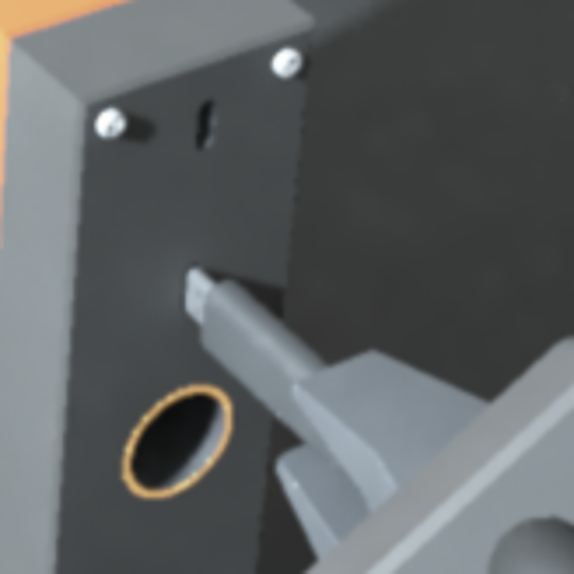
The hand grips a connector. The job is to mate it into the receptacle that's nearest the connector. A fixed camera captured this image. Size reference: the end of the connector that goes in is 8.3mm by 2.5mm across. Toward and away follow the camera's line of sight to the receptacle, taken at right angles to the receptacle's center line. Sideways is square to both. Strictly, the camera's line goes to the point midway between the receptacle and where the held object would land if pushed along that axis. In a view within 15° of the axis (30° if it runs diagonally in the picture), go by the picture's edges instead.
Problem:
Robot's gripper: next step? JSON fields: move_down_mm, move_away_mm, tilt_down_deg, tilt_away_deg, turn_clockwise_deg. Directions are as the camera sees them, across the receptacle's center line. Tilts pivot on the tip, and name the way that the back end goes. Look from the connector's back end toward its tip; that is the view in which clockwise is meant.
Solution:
{"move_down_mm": 0.0, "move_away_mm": 0.0, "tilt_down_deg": 0, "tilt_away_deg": 0, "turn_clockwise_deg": 0}
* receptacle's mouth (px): (191, 287)
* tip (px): (192, 288)
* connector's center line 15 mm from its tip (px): (249, 341)
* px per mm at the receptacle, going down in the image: 6.4
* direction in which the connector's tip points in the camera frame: [-0.51, -0.43, 0.74]
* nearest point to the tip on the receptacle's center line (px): (192, 288)
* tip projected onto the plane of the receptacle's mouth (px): (191, 288)
